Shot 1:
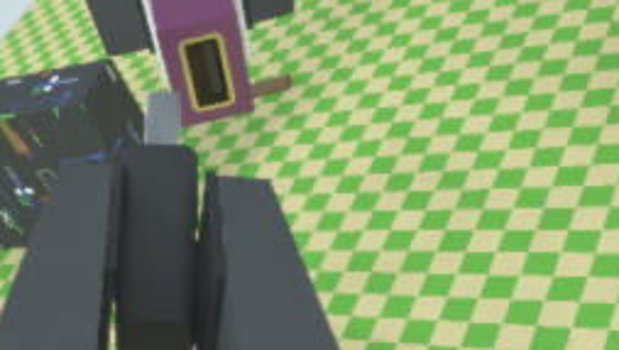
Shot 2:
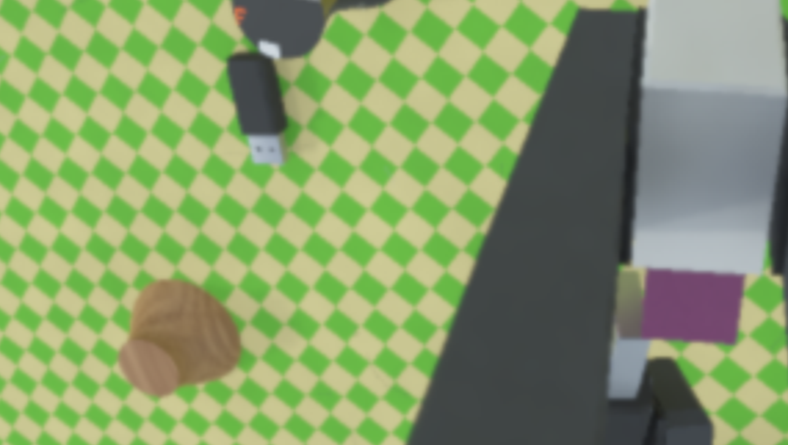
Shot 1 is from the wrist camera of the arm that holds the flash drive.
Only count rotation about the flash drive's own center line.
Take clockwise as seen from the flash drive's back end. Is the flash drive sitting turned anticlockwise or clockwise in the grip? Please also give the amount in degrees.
5° anticlockwise

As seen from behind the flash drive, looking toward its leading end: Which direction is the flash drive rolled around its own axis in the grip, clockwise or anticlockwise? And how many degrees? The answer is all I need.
5° anticlockwise

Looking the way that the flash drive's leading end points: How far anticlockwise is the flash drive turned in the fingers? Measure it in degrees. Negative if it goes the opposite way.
5

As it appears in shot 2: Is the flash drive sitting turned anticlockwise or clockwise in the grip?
clockwise

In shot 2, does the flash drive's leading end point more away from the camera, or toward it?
toward
